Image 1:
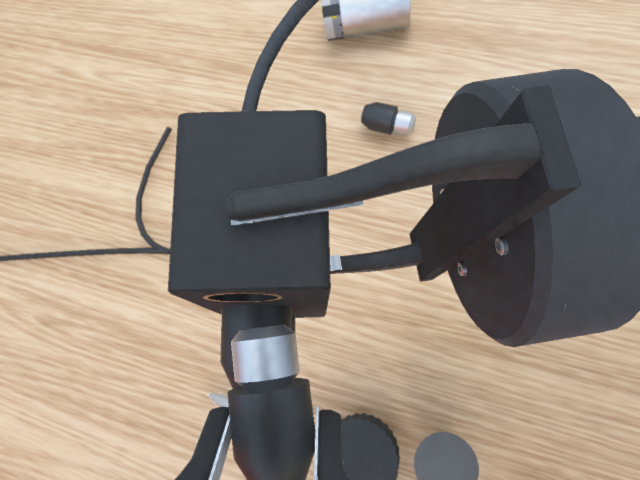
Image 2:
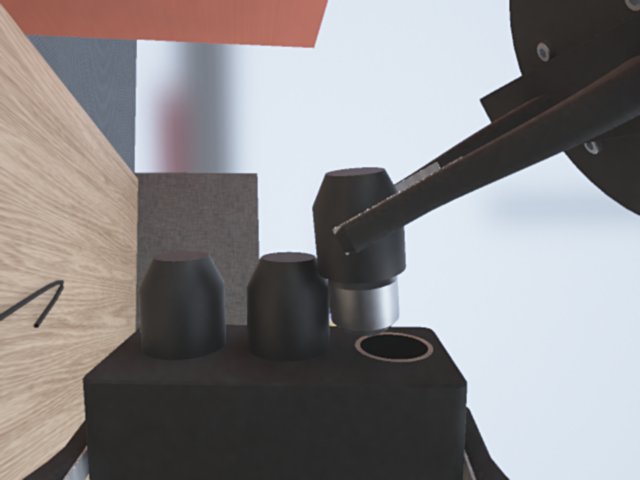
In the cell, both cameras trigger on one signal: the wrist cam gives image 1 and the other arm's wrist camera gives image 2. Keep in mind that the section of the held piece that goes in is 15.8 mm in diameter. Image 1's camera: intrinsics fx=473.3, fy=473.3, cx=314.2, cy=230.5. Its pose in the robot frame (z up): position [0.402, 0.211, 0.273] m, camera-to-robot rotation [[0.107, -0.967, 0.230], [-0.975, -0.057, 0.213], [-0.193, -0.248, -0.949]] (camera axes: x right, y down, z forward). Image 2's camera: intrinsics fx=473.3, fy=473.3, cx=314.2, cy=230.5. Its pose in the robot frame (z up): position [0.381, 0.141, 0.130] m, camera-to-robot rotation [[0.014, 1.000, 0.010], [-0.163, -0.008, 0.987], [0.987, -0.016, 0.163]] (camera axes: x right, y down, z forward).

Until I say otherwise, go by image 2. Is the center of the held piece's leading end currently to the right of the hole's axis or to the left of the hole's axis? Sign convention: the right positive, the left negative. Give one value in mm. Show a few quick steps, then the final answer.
Tip at [365, 325], hole at [393, 346]
Gap along the axis ≈ 6.5 mm
Pushed straight in, it lands at [365, 351]
Its miss has a component of 28.5 px to the left
Scale that way ≈ 4.27 px/mm
Offset = 28.5 / 4.27 = 6.7 mm
=> -6.7

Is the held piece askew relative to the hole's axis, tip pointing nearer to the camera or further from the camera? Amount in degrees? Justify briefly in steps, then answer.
If it were straight, the held piece would be seen about 71° from end-on
It's seen about 64° from end-on
Its back end leans 71 - 64 = 7° nearer to the camera, so its tip points further from the camera
=> further, 7°

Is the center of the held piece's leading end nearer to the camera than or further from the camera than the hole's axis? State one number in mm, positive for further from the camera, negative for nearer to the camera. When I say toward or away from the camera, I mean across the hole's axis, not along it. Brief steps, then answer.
Image 2: tip at [365, 325], hole at [393, 346]
Image 1: tip at [262, 327], hole at [243, 297]
Let g be the gap along the axis, d the offset away from image 2's camera, and s the offset to the right in image 2
s ≈ -6.7 mm
In image 2 it looks 4.3 mm out along the axis: 0.93 g + 0.36 d + 0.01 s = 4.3
In image 1 it looks 4.8 mm across the axis (right is positive): -1.0 d - 0.03 s = 4.8
Solving: g = 6.5 mm, d = -4.6 mm
=> -4.6
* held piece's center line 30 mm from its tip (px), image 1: [276, 456]
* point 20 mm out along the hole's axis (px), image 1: [241, 387]
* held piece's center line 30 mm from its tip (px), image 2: [356, 197]
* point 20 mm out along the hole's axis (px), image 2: [395, 264]
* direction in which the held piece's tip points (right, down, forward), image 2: [0.09, 0.97, 0.24]
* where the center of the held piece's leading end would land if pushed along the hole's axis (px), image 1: [262, 300]

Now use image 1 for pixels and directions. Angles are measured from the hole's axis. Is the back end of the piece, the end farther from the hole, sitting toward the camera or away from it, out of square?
Away from it

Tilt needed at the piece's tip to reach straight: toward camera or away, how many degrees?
Away, 4°
